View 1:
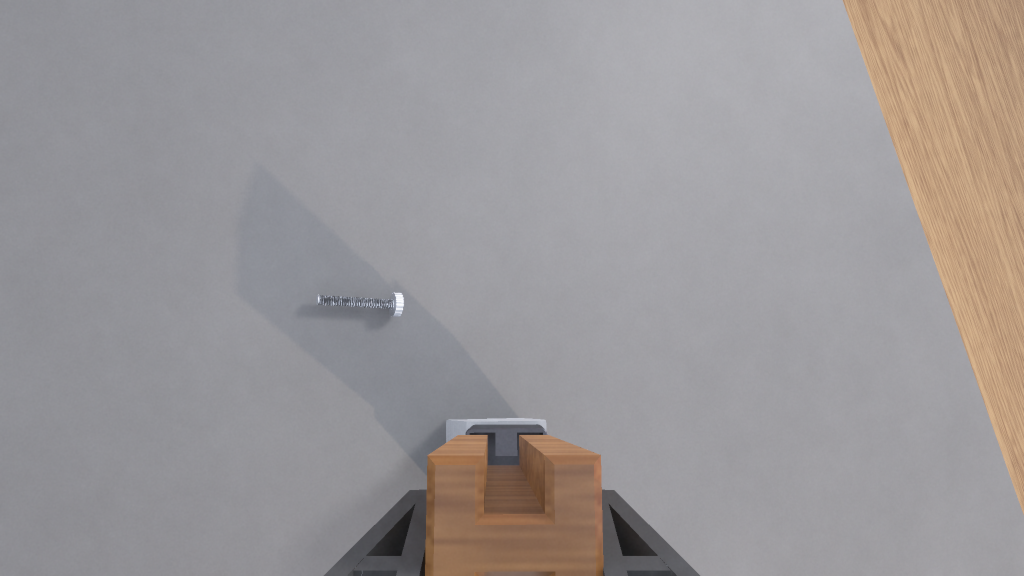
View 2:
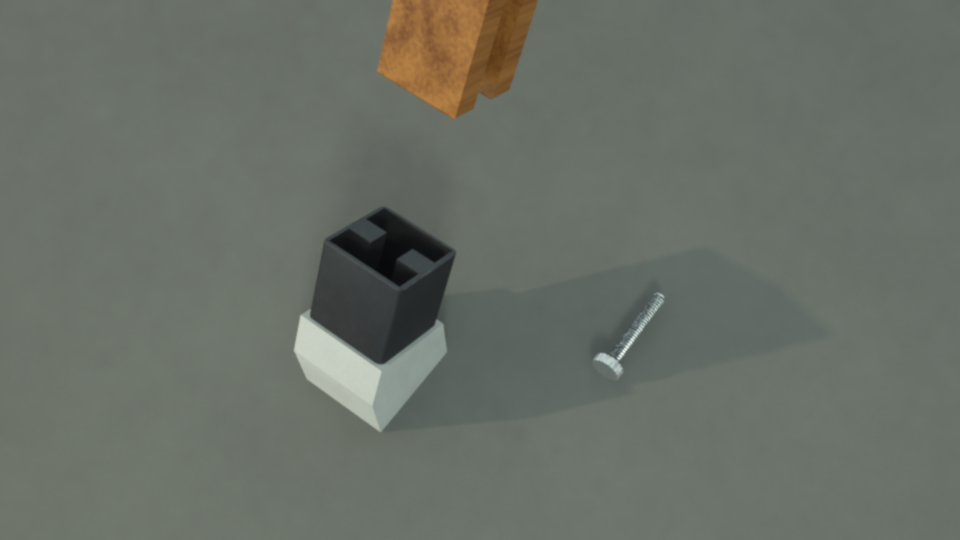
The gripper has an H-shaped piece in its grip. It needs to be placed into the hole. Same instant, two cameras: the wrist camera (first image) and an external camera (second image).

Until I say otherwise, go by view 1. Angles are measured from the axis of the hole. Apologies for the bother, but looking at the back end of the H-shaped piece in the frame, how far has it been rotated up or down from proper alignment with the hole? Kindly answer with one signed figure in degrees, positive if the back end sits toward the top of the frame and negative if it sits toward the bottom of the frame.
+1.6°
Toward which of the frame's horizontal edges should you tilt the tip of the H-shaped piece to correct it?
Toward the top edge
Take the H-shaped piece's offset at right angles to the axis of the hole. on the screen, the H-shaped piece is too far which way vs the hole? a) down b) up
b
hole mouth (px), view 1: x=506, y=470
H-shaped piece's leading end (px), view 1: x=503, y=481
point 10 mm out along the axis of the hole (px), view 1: x=506, y=473
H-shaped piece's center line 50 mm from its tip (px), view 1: x=507, y=506
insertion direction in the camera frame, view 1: [-0.01, 0.15, 0.99]
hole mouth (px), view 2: x=391, y=245
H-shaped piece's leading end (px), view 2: x=443, y=84
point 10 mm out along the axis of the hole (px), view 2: x=398, y=217
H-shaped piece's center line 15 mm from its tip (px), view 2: x=458, y=30
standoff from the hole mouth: 52.4 mm
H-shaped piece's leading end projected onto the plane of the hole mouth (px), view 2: x=401, y=249
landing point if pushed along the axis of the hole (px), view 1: x=504, y=461
